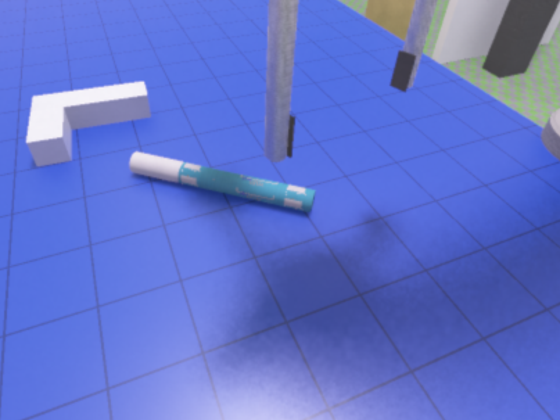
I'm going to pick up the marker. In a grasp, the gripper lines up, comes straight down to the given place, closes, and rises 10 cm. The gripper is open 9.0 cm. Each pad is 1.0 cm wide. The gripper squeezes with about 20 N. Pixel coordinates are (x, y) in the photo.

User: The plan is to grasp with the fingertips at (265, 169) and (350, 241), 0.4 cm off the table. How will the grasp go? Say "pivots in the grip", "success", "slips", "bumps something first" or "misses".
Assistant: slips
